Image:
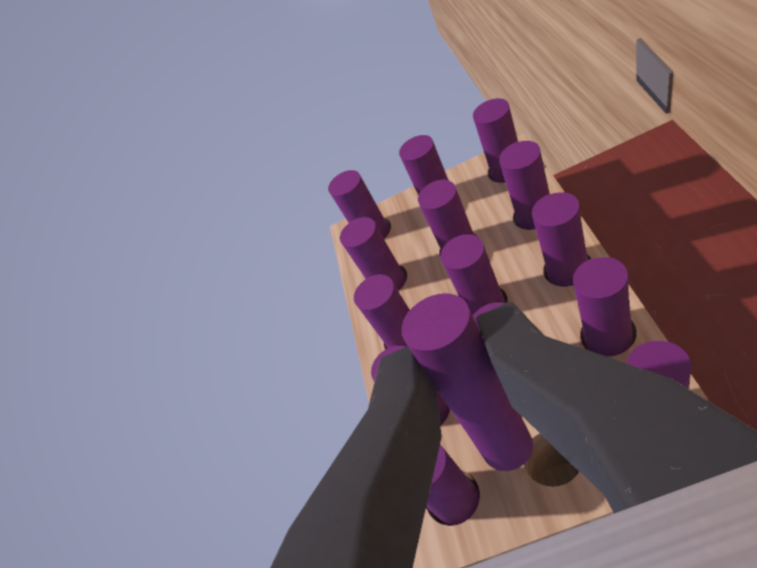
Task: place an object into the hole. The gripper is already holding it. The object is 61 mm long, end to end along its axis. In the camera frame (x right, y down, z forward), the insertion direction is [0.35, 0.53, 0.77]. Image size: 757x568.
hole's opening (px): (552, 457)
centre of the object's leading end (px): (507, 446)
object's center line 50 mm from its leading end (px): (451, 350)
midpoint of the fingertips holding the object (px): (455, 353)
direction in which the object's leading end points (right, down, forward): [0.38, 0.58, 0.72]
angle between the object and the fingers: 64°
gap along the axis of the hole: 16 mm
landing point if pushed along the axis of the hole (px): (518, 465)
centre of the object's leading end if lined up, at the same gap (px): (543, 437)
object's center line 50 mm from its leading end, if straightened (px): (458, 361)

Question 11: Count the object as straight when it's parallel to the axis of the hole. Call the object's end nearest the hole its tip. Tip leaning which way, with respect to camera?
Toward the camera.
